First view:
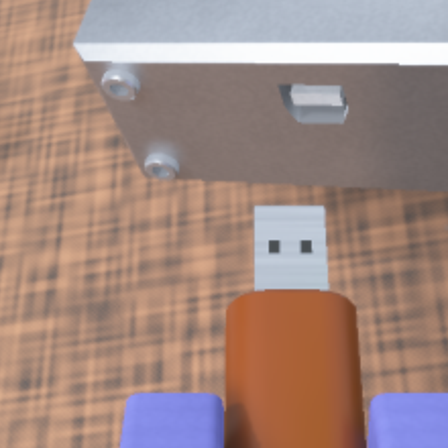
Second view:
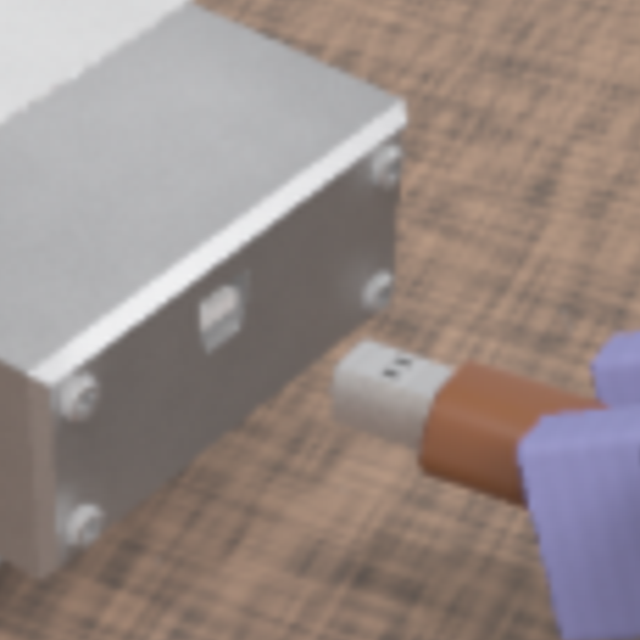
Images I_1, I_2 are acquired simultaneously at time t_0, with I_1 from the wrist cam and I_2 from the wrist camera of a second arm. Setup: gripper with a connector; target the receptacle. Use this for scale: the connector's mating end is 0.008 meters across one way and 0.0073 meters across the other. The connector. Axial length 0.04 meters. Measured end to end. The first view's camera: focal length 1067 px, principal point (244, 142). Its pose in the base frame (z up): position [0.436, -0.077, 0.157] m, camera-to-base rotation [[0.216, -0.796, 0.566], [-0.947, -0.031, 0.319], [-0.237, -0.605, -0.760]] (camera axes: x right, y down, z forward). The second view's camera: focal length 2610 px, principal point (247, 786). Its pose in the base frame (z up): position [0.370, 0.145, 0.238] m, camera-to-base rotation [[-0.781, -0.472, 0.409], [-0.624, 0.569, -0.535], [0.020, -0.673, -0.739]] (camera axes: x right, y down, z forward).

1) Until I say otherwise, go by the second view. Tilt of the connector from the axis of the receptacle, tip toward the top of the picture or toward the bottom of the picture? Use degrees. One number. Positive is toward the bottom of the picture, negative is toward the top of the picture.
8

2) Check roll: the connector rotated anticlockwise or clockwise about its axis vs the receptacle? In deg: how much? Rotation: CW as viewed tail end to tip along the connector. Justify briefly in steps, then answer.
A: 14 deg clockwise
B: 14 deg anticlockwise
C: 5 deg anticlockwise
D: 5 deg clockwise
Across its tip, its midline runs from (338, 411) to (349, 351)
Matched to the receptacle, that would run from (342, 407) to (346, 355)
So it's rolled about 14° clockwise
So: A

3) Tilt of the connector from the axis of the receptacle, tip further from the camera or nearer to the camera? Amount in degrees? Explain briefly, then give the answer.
If it were straight, the connector would be seen about 63° from end-on
It's seen about 73° from end-on
Its tail end leans 73 - 63 = 10° further from the camera, so its tip points nearer to the camera
So: 10 deg nearer
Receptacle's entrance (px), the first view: (315, 104)
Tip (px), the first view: (288, 222)
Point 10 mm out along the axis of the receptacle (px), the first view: (300, 168)
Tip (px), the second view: (344, 381)
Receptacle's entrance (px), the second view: (223, 314)
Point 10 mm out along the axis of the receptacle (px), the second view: (293, 350)
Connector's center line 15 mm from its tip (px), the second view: (468, 423)
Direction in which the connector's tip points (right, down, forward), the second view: [-0.90, -0.34, 0.27]
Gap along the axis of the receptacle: 17.3 mm
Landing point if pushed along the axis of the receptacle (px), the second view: (222, 318)
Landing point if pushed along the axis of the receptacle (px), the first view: (314, 107)

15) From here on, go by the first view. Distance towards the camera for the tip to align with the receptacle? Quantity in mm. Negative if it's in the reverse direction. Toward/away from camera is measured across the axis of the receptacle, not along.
0.6
